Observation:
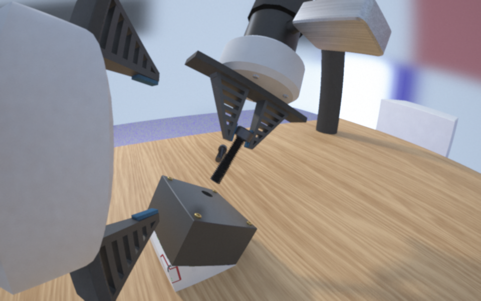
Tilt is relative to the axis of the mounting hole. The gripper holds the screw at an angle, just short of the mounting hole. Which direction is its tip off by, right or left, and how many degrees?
Left, 4.4 degrees
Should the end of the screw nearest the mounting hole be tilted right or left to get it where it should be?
right
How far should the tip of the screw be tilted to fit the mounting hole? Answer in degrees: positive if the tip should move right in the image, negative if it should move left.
+4.4°
